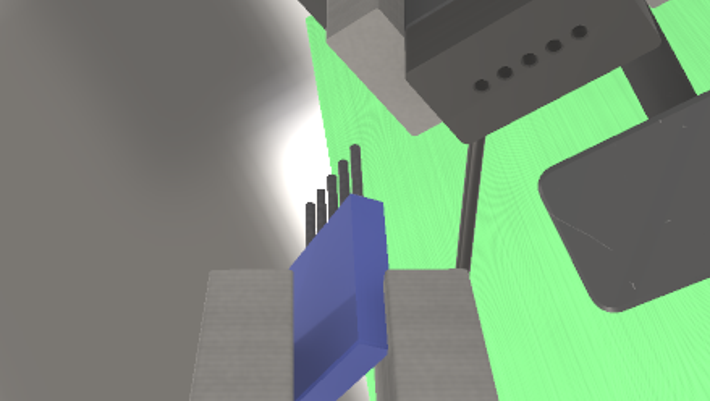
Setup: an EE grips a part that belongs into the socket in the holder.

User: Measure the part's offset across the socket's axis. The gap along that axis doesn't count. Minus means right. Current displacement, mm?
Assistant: 26 mm
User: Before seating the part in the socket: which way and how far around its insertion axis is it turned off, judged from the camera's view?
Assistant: counterclockwise 26°
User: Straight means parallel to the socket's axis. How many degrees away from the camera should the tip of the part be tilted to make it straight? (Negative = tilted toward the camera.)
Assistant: 11°
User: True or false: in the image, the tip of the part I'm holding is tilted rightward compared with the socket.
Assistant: False
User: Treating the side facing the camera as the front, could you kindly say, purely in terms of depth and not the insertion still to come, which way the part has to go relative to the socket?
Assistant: Toward the front
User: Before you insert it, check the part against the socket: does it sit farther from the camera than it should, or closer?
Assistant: Farther
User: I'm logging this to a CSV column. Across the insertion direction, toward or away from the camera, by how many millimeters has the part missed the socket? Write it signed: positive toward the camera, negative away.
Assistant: -15
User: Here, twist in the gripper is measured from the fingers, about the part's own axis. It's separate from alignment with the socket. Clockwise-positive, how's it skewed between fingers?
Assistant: +24°
